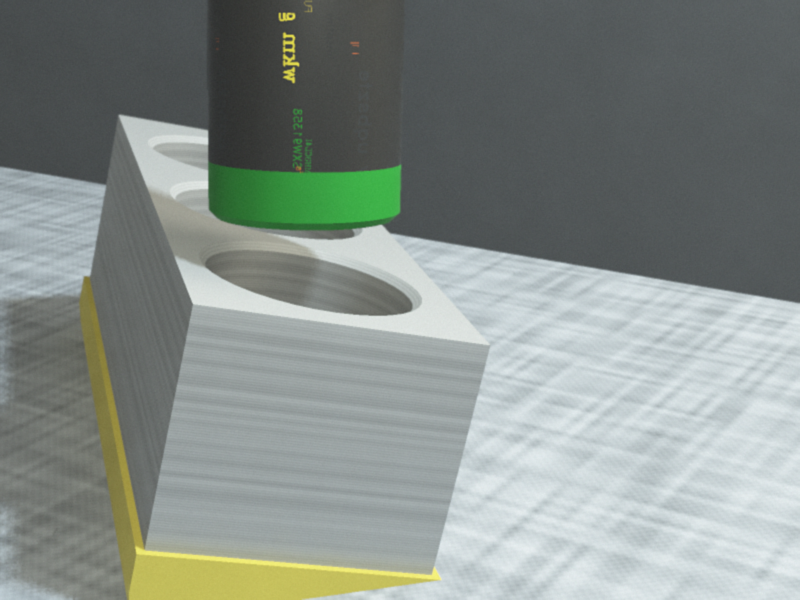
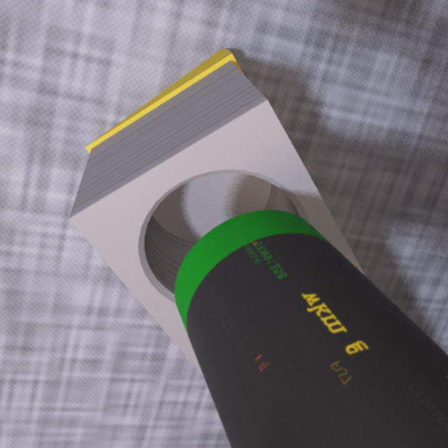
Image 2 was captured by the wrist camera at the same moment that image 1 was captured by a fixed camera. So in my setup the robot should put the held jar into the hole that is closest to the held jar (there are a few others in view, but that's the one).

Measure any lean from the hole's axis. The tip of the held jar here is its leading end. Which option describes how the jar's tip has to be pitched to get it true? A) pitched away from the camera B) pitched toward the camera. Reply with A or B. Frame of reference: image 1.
A
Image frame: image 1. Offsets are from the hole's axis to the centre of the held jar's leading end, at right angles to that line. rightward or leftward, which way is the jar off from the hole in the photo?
leftward
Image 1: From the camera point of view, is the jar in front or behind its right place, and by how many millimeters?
Behind, 1.9 mm
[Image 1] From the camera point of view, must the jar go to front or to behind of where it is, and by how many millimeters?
To front, 1.9 mm
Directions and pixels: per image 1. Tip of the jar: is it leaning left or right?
Right.
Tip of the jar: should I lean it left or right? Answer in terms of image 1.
Left.
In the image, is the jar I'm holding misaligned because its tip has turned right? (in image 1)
Yes
